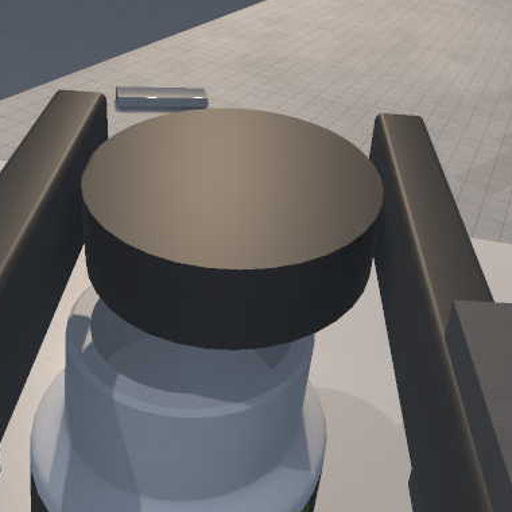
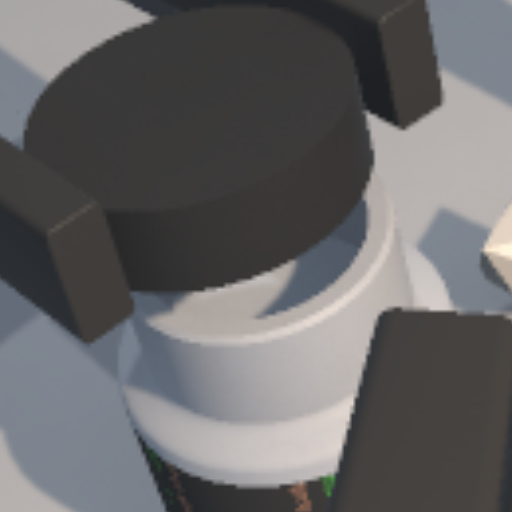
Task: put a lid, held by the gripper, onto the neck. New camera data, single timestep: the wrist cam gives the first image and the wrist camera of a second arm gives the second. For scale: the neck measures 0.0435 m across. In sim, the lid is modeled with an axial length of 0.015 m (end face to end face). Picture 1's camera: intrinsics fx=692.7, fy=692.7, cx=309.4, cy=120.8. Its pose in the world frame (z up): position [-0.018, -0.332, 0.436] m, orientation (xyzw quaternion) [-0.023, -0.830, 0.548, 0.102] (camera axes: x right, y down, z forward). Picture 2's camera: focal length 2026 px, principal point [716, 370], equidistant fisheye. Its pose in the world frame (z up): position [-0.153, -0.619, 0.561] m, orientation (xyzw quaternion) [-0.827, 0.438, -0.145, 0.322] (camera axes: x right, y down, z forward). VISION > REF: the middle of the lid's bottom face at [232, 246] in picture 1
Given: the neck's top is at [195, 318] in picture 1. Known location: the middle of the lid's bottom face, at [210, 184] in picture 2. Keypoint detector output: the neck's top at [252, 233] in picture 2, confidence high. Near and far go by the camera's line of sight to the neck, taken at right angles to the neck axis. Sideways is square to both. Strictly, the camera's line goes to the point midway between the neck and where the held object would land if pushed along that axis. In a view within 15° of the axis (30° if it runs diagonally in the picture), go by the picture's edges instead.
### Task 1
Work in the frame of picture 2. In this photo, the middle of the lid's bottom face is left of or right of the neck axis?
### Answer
left
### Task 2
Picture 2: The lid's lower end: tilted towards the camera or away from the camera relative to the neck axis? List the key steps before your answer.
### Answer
If it were straight, the lid would be seen about 49° from end-on
It's seen about 54° from end-on
Its back end leans 54 - 49 = 5° away from the camera, so its lower end points towards the camera
=> towards
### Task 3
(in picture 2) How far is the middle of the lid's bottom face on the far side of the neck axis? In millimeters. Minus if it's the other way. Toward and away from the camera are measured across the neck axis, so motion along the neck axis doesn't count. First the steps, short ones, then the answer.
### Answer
Picture 2: lower end at [210, 184], neck at [252, 233]
Picture 1: lower end at [232, 246], neck at [195, 318]
Let g be the gap along the axis, d the offset away from picture 2's camera, and s the offset to the right in picture 2
s ≈ -3.9 mm
In picture 2 it looks 8.6 mm out along the axis: 0.74 g + 0.68 d + 0.01 s = 8.6
In picture 1 it looks 12.2 mm out along the axis: 0.78 g - 0.54 d + 0.32 s = 12.2
Solving: g = 14.8 mm, d = -3.5 mm
=> -3.5
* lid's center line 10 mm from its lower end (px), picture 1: [235, 198]
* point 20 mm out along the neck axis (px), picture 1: [204, 221]
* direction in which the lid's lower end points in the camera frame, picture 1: [-0.10, 0.89, 0.45]
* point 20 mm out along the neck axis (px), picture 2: [224, 135]
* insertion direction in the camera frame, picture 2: [0.04, 0.66, 0.75]
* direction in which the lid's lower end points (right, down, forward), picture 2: [0.07, 0.72, 0.69]
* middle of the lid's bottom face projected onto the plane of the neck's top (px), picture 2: [232, 256]
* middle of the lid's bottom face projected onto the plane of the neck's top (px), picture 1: [223, 316]
